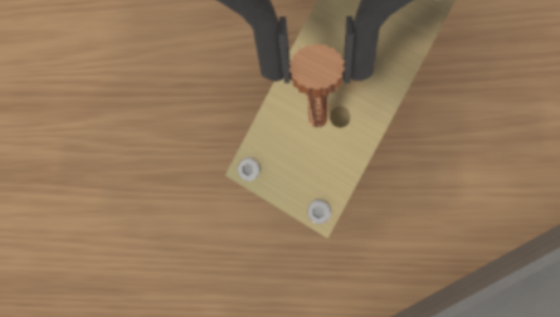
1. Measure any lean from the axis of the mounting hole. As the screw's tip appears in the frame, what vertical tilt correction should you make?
Tip tilted up
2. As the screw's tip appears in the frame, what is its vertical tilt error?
Tip tilted down
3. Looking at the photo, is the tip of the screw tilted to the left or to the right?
To the left.
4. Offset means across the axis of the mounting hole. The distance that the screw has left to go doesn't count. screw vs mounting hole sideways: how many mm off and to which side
4 mm, left
